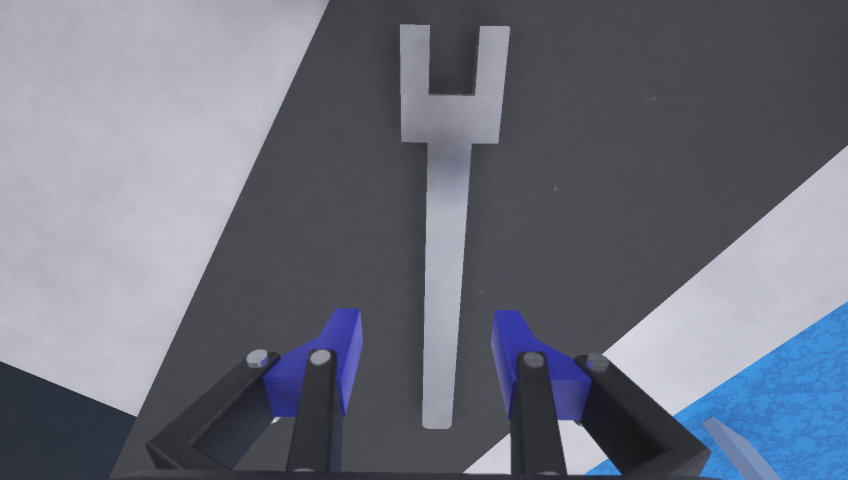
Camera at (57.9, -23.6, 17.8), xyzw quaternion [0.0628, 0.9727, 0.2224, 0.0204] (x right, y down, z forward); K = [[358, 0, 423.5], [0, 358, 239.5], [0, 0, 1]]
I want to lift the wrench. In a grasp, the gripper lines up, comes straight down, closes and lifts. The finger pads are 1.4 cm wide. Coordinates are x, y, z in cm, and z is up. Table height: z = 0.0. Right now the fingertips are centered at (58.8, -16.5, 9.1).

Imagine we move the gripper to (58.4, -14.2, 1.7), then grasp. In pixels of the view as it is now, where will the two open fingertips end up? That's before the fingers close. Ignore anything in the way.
(402, 266) and (479, 267)

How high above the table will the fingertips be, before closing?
1.7 cm

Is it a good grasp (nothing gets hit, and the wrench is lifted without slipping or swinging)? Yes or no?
No
